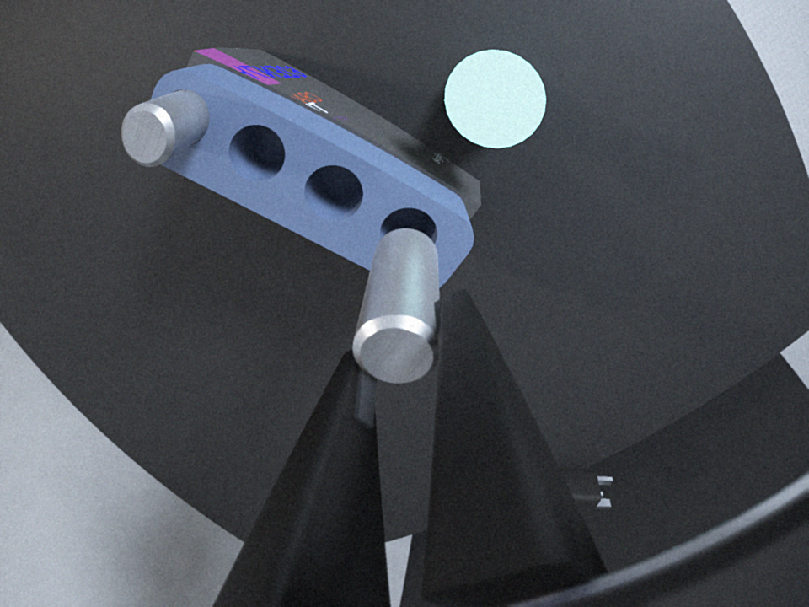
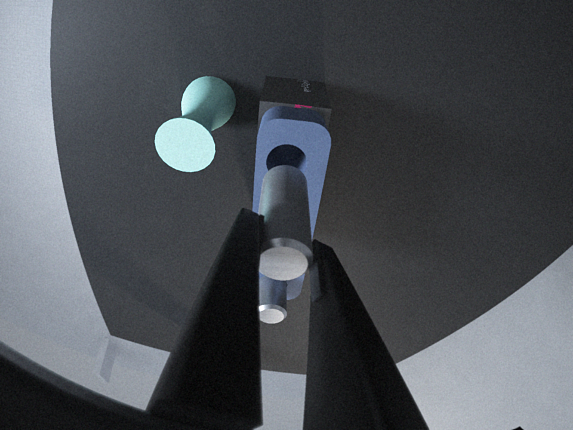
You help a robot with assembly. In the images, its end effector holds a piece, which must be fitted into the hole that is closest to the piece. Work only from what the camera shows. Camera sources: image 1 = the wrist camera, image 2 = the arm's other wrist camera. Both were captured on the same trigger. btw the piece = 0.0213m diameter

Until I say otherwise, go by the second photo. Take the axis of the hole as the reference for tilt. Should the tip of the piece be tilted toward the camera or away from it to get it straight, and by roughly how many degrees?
Away from the camera, 3.2°

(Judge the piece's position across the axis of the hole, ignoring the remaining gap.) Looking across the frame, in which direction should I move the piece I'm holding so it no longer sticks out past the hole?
To the right.

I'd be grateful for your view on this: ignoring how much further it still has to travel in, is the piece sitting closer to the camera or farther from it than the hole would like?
farther
